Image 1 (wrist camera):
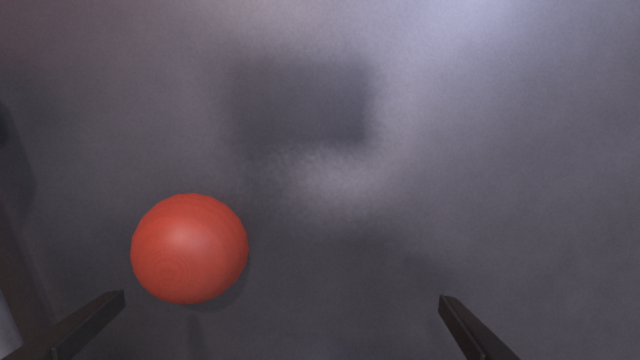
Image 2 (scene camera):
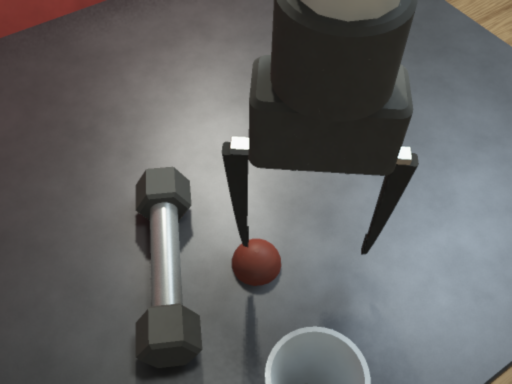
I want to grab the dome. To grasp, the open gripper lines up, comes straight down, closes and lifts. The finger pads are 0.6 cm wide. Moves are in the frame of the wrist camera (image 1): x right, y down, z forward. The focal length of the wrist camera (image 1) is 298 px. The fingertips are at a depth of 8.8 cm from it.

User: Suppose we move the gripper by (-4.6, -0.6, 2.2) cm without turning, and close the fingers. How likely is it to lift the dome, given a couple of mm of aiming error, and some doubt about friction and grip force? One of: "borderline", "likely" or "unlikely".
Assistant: borderline

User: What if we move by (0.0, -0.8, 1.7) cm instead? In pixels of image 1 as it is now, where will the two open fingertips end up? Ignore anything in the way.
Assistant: (156, 254) and (419, 259)

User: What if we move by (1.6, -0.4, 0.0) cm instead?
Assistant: (179, 283) and (492, 289)
